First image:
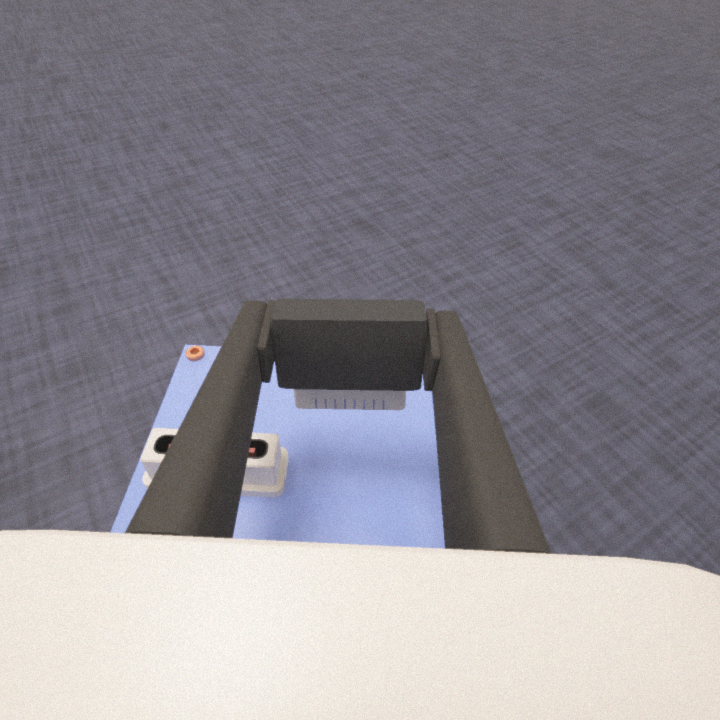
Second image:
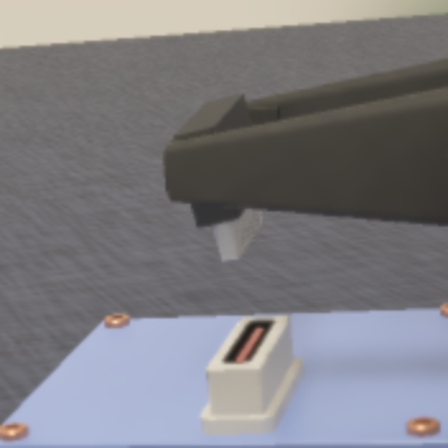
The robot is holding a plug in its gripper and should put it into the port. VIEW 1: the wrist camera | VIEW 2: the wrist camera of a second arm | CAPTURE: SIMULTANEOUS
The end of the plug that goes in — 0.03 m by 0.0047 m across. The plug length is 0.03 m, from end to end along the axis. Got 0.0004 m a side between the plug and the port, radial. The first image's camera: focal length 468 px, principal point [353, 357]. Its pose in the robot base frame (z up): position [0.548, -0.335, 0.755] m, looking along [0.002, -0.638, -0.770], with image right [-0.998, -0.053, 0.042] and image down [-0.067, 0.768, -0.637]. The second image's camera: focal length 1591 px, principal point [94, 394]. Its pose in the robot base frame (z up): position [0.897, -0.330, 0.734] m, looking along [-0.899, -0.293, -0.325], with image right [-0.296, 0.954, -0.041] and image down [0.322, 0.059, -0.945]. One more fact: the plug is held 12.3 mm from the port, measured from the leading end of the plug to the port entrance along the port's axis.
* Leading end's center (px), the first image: [350, 404]
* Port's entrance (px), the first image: [211, 446]
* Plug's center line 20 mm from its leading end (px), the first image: [349, 344]
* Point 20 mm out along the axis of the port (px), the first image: [197, 402]
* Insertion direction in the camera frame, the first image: [-0.04, 0.69, 0.72]
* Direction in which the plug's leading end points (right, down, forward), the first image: [0.00, 0.80, 0.60]
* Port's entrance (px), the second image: [249, 340]
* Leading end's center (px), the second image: [243, 241]
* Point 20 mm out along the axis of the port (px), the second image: [241, 246]
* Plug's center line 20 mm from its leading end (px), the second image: [221, 157]
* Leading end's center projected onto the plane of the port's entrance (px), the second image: [247, 293]
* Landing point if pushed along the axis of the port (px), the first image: [348, 430]
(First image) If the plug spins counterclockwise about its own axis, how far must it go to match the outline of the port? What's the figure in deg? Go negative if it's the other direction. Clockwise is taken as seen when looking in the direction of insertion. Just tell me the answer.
0
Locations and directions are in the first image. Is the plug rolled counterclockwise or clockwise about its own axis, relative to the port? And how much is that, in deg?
0°
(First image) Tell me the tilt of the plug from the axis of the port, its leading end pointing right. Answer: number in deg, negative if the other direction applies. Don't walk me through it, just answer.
1
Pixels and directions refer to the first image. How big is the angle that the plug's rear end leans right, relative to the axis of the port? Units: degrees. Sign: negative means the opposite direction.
-1
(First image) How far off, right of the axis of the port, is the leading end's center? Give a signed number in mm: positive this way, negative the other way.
39
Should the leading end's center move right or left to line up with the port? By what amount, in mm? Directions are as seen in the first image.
Left, 39 mm
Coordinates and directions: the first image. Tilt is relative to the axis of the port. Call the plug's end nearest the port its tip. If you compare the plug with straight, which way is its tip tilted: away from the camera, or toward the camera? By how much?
Toward the camera, 10 degrees
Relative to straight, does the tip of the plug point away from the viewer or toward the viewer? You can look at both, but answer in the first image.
toward
